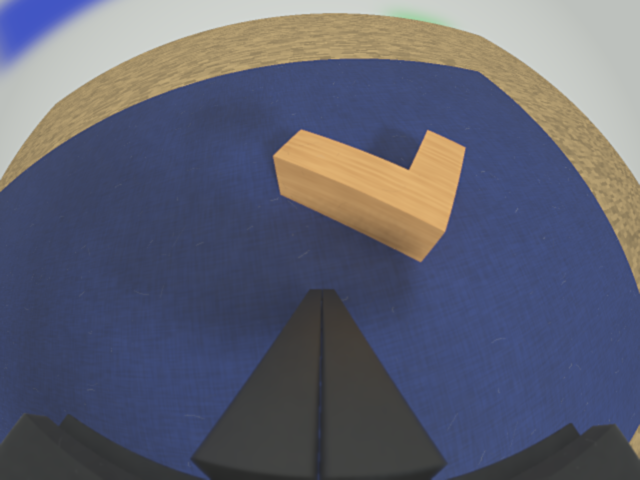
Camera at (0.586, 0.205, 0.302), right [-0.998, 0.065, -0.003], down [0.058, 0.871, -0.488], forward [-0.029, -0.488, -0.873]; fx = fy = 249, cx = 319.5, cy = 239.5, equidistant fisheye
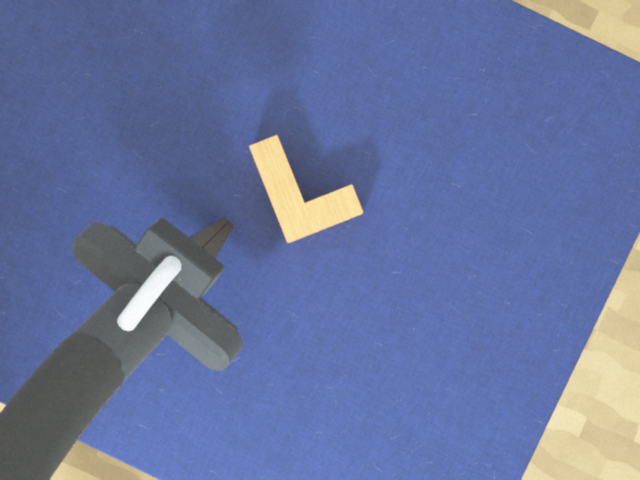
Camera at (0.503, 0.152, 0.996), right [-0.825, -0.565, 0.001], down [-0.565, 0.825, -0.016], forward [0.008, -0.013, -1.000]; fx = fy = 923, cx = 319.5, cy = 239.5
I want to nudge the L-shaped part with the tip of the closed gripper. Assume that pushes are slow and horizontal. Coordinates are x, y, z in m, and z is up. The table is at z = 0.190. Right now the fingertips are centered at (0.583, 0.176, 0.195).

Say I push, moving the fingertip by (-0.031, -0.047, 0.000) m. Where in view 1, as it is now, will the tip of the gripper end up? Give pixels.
(373, 210)

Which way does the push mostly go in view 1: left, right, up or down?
up

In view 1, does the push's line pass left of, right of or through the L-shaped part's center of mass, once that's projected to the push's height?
Through it

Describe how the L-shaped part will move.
It slides along with almost no turn.

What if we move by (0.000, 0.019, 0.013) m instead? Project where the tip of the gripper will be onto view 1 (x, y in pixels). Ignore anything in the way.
(325, 341)

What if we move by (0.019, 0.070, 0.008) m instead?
(284, 464)
